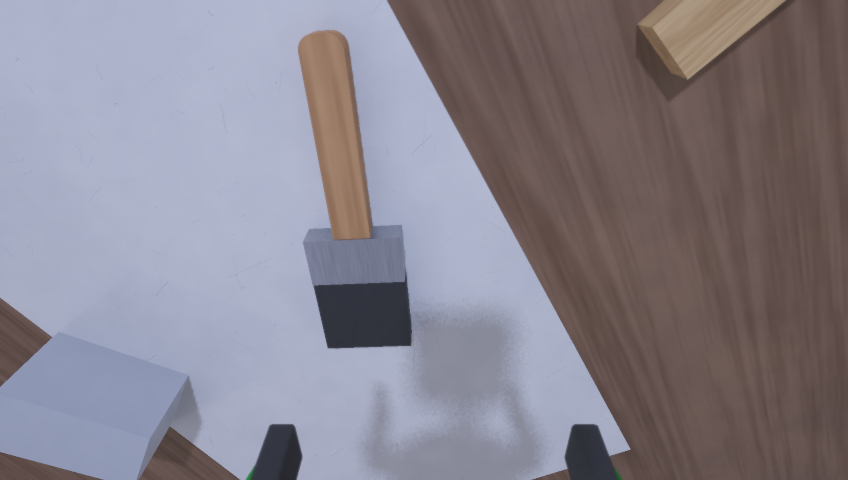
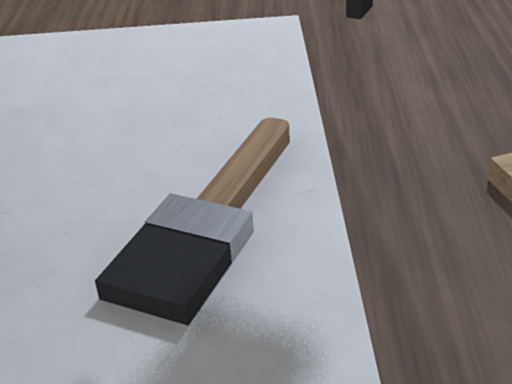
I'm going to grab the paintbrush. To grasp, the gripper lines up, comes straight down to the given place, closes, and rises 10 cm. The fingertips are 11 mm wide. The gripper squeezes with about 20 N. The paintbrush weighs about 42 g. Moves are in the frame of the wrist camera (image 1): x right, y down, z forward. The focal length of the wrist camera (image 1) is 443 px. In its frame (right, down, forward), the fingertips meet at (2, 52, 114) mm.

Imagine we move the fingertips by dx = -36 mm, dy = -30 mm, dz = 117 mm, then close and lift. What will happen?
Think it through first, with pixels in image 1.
Open fingertips: (293, 281) and (424, 280)
Their height above the table: 8 mm
Way in: clear.
The fingers overlap it by 5 mm from their tips.
Width at the pads: 47 mm
Once gripped, the pads press on it head-on.
Weight: about 42 g
Center of mass: (354, 242), 22 mm horizontally from the middle of where it's gripped
The pads can hold that.
Answer: It's held firmly, and lifts cleanly.
